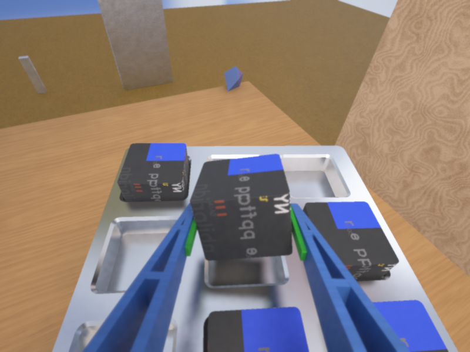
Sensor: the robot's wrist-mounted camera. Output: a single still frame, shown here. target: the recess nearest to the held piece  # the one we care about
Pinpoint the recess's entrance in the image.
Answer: [244, 246]
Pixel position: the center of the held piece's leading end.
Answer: [248, 228]
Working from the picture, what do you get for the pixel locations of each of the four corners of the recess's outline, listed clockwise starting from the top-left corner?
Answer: [208, 217], [273, 215], [287, 281], [207, 285]
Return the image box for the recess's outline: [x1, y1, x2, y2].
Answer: [207, 215, 287, 285]
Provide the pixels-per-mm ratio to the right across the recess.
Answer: 1.5
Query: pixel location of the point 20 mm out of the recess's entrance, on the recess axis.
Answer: [246, 230]
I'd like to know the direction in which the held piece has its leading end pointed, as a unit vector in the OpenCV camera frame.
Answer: [0.14, 0.88, 0.46]
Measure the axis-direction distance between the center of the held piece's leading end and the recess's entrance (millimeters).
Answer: 24.2 mm
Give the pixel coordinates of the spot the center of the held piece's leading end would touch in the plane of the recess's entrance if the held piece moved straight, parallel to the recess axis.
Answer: [244, 248]
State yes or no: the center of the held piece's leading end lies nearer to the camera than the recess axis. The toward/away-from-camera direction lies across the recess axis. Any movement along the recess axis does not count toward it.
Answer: yes
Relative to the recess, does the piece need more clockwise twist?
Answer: No.
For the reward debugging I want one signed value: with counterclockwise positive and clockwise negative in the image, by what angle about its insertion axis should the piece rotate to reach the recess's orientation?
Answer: 5°
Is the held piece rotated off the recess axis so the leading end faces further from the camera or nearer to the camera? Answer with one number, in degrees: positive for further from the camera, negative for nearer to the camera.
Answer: -17
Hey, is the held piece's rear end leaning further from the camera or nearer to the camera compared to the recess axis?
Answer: further
